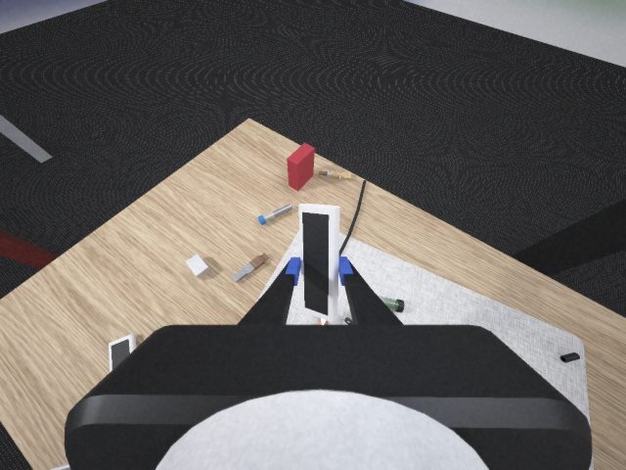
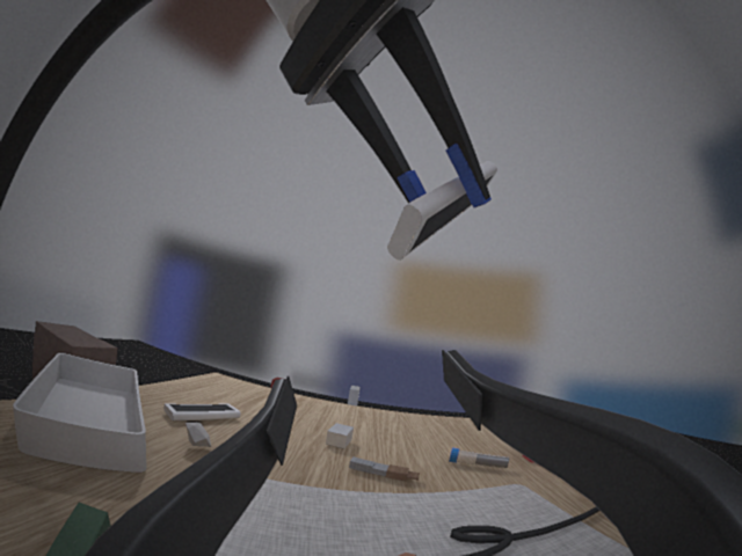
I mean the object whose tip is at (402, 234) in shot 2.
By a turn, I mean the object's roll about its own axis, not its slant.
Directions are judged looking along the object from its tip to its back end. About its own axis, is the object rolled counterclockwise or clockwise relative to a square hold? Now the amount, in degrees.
31 deg counterclockwise
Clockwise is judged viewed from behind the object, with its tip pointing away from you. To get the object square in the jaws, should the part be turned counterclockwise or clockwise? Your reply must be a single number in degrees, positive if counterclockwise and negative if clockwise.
31
